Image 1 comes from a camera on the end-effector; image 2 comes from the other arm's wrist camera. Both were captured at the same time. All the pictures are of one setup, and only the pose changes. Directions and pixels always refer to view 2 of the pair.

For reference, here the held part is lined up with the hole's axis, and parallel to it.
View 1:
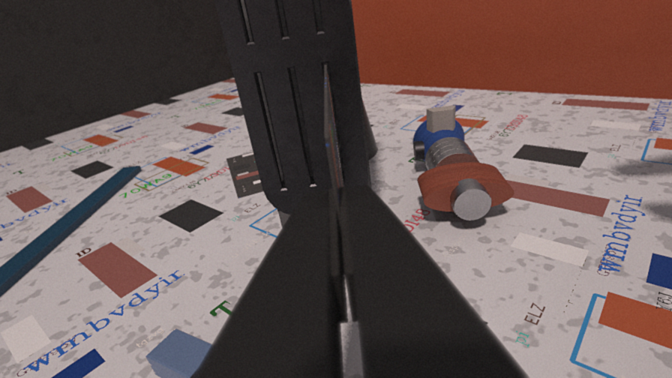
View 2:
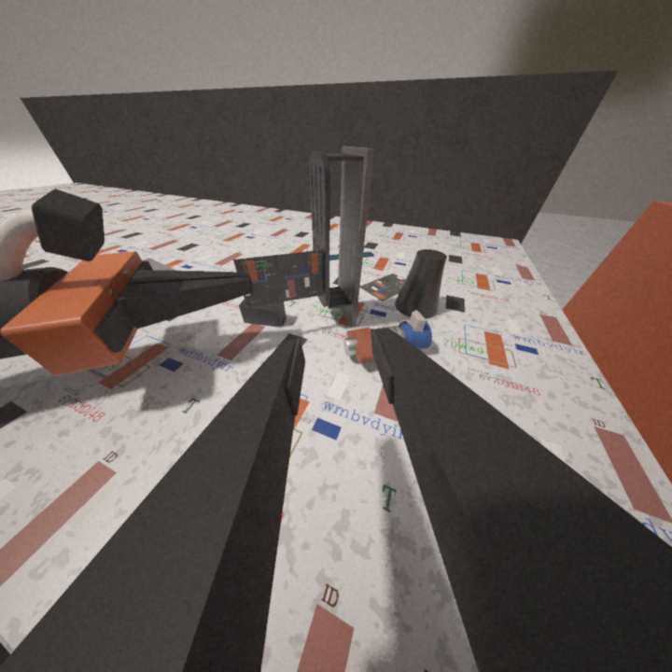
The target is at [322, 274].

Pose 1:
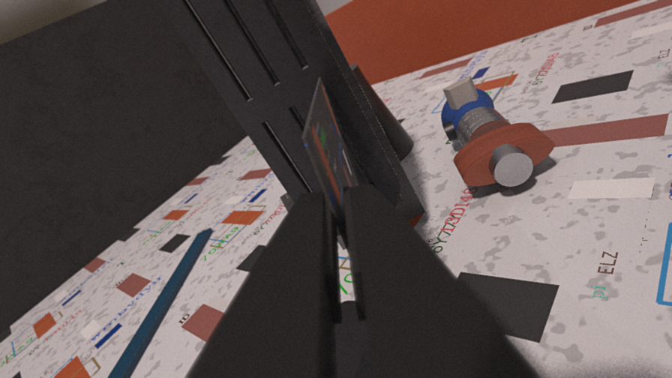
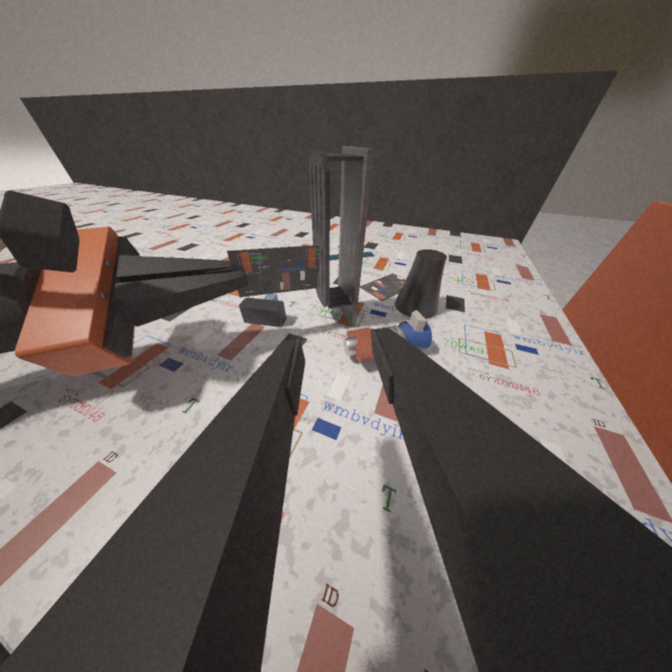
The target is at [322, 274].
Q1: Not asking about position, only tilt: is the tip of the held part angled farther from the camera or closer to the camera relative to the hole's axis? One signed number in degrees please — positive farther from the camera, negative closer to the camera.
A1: +1
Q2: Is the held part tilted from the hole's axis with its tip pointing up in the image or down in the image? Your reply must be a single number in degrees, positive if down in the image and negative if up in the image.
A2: +2
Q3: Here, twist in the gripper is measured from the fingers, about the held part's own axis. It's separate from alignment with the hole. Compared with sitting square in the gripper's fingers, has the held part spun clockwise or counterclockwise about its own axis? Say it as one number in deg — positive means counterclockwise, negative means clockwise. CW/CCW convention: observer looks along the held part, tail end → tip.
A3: +11
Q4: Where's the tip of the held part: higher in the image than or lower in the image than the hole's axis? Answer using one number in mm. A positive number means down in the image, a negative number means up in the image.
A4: -7
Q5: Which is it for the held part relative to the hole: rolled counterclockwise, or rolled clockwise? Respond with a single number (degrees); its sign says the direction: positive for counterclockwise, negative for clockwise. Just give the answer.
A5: -10

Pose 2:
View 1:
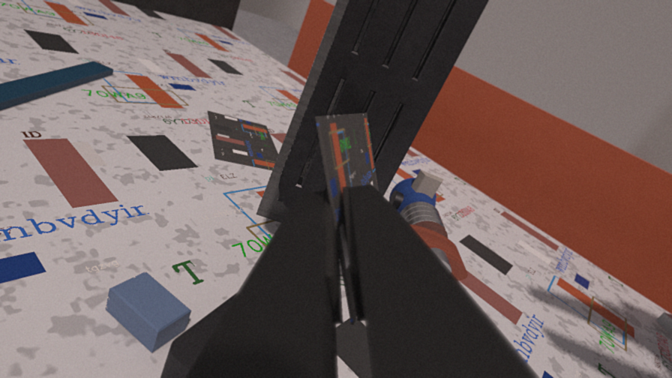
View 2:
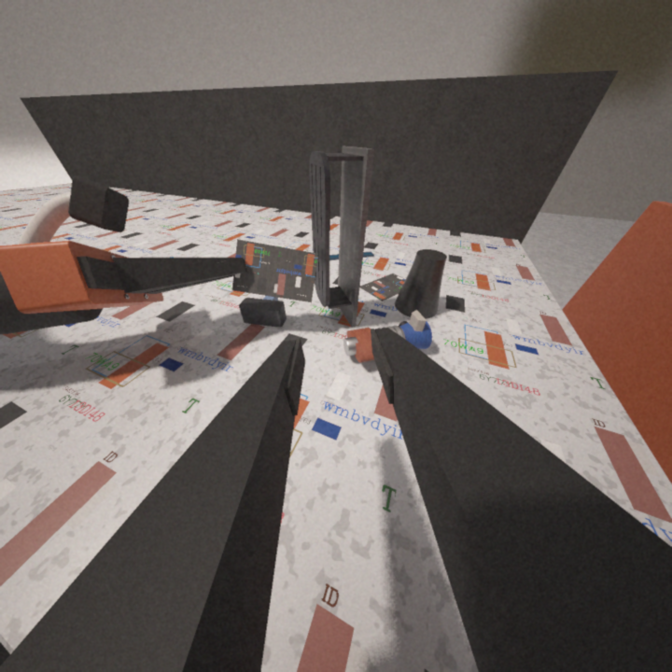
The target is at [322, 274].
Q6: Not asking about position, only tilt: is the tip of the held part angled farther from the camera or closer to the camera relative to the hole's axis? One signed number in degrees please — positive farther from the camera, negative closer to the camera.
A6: -13
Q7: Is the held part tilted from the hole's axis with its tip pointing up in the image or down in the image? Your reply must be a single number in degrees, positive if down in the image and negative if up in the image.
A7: +17
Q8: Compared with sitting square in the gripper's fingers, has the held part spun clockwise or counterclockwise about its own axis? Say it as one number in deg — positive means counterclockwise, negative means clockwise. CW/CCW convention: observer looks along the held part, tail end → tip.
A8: +2
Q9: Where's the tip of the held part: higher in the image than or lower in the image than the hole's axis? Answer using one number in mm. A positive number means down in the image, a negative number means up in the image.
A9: +3
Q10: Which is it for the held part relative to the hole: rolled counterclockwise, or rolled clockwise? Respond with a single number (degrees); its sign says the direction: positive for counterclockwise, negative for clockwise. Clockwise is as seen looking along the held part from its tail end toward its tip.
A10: +34

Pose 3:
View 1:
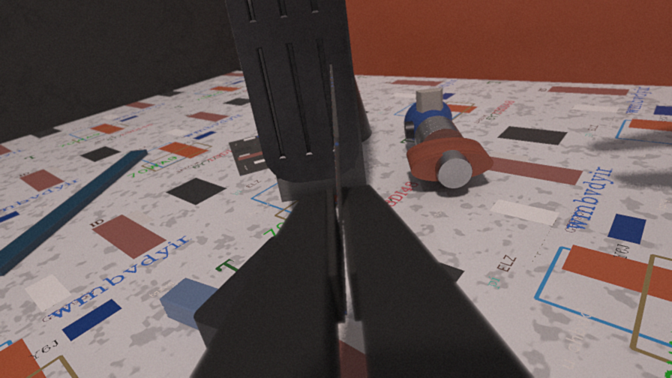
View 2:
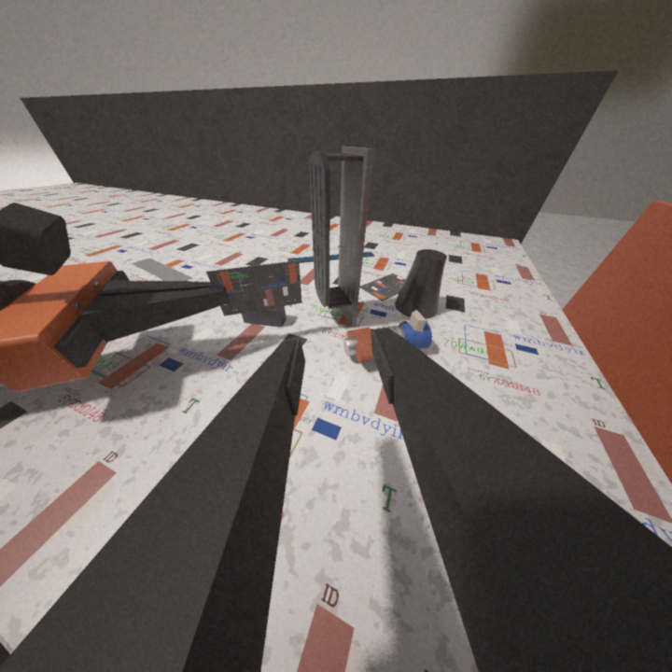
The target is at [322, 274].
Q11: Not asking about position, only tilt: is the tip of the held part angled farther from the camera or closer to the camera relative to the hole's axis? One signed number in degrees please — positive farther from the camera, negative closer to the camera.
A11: 0
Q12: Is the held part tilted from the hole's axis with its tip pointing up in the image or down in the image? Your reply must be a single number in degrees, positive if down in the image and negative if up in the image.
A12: 0
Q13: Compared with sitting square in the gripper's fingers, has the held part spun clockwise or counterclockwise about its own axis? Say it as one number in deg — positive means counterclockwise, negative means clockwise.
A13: -5
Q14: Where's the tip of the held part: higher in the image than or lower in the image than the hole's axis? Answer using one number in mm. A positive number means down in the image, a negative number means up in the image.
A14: +6
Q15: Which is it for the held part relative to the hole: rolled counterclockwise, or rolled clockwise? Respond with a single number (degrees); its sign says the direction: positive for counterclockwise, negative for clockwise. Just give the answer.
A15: -5
